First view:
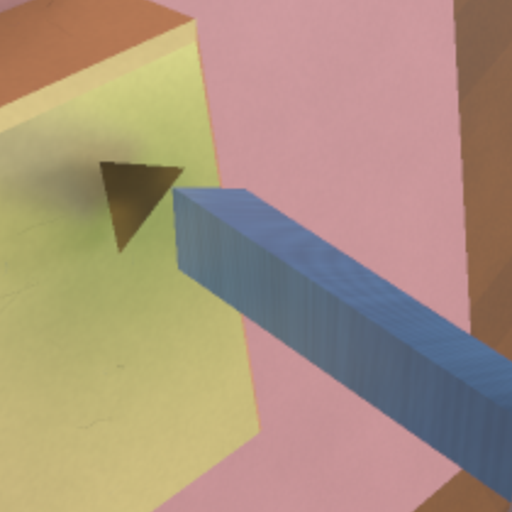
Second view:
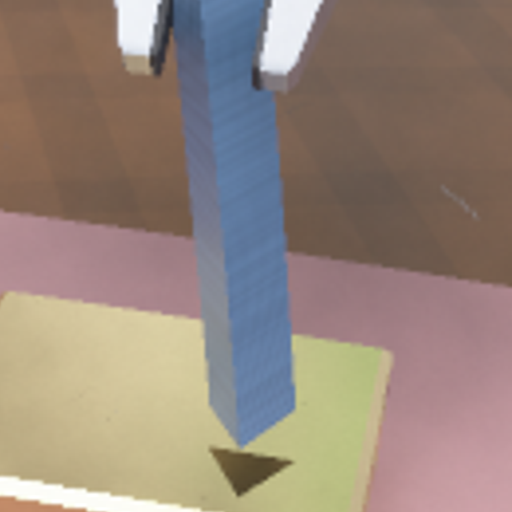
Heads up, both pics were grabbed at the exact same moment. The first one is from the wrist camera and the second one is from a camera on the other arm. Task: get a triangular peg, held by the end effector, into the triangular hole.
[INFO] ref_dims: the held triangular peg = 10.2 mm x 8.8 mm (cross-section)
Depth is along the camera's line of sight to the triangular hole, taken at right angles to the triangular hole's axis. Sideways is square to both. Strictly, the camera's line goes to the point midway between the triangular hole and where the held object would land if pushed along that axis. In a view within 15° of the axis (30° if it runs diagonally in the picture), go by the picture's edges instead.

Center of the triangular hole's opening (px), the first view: x=135, y=194
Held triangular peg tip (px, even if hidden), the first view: x=195, y=212
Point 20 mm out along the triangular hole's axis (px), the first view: x=275, y=266
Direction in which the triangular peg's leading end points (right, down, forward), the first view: [-0.79, -0.45, 0.42]
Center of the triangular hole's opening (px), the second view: x=247, y=467
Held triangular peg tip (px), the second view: x=248, y=425
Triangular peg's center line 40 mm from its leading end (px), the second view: x=221, y=101
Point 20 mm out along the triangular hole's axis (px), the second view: x=262, y=321
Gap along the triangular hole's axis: 7.0 mm
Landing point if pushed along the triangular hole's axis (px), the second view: x=243, y=475
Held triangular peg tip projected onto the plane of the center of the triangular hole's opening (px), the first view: x=148, y=189

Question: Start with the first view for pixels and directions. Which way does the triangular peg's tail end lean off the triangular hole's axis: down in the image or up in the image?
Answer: Down

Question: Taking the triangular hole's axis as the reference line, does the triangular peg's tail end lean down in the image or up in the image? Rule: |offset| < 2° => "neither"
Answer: Down

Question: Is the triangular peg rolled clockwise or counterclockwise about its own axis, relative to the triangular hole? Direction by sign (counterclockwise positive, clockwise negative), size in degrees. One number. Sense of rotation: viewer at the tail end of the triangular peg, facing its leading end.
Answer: 0

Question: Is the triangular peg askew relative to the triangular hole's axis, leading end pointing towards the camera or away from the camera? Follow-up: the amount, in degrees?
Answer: Towards, 6°

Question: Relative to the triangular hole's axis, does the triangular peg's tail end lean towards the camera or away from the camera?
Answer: Away

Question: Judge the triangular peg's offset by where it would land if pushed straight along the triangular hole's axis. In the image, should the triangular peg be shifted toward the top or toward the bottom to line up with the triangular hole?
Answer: Toward the bottom

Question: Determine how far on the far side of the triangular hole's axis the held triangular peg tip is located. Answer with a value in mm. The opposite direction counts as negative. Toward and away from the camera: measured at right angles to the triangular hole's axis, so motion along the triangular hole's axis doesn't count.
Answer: 1.2

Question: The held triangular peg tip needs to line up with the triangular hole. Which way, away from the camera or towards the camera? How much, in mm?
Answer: Towards, 1.2 mm

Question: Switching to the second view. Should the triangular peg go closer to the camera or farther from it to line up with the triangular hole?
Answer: Farther

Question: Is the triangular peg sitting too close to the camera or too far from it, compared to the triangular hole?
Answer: Too close
